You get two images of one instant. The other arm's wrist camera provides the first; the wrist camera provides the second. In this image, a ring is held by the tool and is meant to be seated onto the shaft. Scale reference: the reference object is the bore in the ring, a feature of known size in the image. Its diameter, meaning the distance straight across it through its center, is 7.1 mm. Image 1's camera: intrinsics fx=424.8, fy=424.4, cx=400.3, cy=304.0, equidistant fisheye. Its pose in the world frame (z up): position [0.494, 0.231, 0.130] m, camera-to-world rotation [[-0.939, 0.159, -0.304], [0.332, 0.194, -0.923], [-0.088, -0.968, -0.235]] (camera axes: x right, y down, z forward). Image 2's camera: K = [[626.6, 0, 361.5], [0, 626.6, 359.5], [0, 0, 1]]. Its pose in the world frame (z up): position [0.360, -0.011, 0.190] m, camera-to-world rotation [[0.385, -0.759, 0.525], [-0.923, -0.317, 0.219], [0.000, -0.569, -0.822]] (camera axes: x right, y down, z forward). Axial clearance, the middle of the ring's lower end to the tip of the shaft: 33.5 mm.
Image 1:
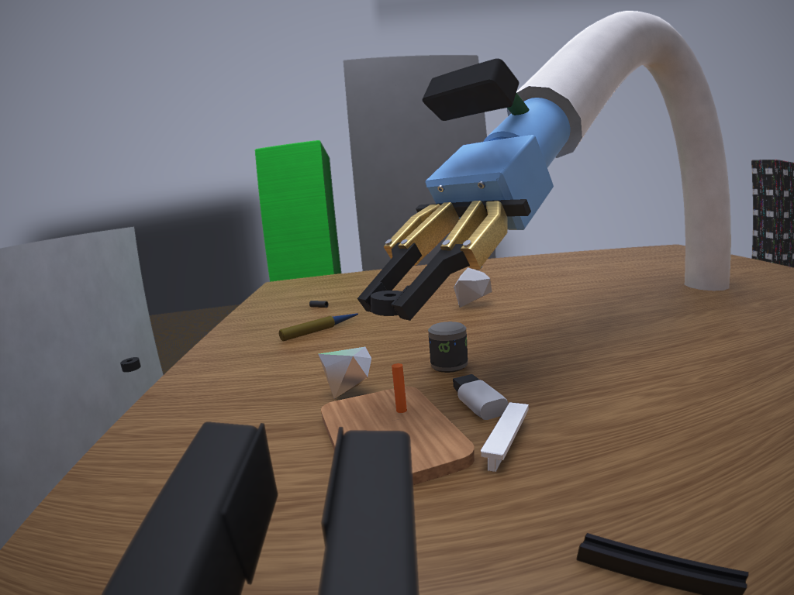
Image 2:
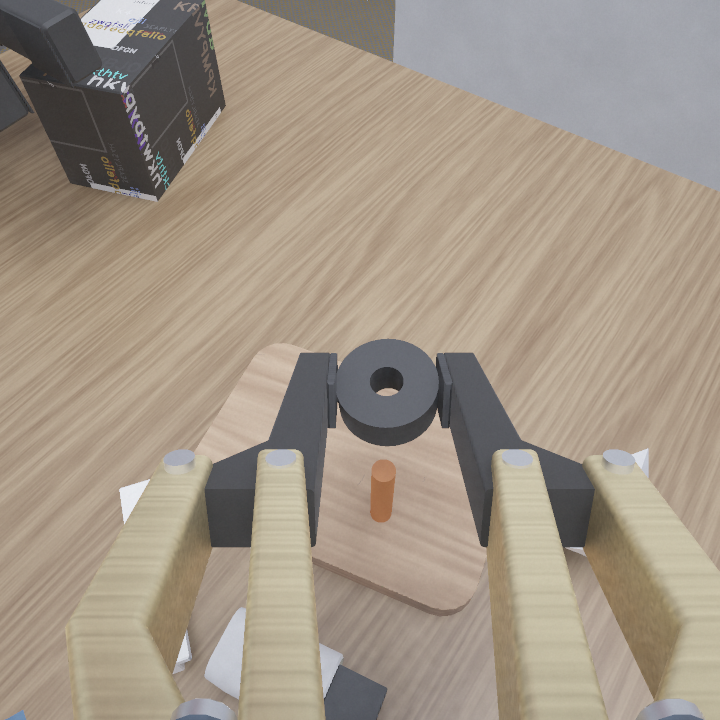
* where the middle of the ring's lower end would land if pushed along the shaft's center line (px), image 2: [383, 467]
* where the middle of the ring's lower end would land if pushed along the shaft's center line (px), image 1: [395, 366]
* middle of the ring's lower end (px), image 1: [390, 310]
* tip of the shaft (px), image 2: [383, 470]

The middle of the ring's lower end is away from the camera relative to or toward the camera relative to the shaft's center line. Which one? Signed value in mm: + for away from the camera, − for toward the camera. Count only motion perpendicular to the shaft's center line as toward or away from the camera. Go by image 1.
-0.6
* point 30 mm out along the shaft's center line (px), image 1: [392, 316]
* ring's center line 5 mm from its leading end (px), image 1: [390, 301]
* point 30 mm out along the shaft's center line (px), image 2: [387, 413]
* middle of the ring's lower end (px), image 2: [388, 402]
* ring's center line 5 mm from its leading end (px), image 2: [387, 390]

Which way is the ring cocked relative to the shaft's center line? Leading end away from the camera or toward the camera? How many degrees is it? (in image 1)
away, 2 degrees
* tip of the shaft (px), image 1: [397, 365]
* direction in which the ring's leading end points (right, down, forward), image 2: [0.07, 0.55, 0.84]

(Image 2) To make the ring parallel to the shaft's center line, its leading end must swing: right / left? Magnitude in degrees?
left, 4 degrees

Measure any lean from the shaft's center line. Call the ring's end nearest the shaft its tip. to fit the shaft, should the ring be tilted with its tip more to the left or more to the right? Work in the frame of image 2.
left
